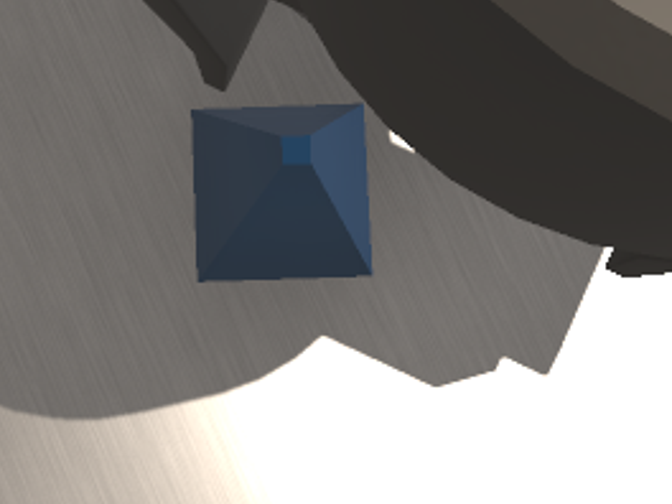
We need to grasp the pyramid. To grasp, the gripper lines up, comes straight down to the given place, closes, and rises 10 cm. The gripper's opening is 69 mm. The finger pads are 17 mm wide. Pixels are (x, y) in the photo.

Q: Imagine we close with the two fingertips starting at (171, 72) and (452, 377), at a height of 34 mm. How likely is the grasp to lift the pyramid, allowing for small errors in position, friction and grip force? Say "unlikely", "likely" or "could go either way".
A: likely
